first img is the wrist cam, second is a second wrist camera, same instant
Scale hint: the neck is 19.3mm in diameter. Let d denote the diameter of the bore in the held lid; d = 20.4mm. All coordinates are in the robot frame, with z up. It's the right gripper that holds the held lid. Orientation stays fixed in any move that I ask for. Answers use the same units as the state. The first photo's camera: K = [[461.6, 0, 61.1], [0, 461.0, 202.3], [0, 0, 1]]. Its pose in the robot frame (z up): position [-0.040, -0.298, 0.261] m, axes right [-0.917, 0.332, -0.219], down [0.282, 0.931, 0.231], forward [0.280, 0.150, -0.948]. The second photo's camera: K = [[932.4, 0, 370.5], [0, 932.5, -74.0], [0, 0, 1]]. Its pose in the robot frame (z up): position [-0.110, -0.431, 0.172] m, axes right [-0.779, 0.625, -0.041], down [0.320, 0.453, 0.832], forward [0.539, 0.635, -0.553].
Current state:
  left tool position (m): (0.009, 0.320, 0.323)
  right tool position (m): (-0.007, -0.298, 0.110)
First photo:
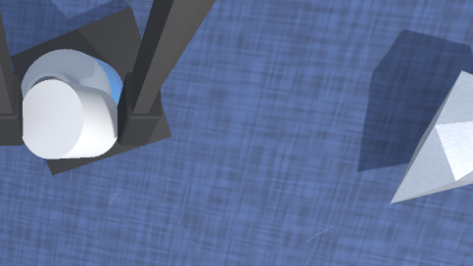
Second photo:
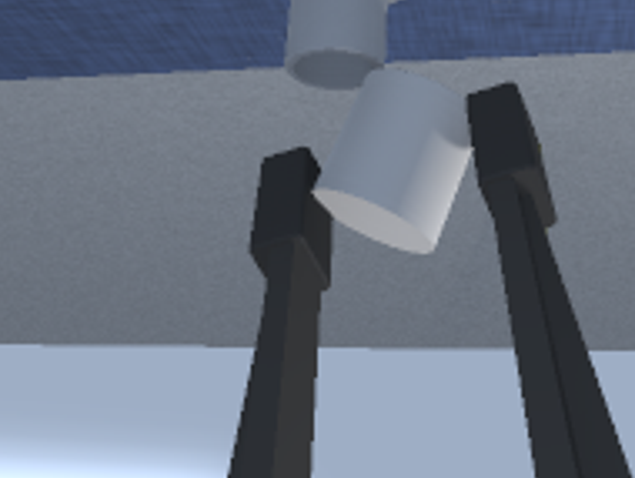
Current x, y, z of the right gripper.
(-0.007, -0.298, 0.110)

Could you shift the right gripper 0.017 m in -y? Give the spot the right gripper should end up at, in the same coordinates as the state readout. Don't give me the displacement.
(-0.007, -0.315, 0.110)
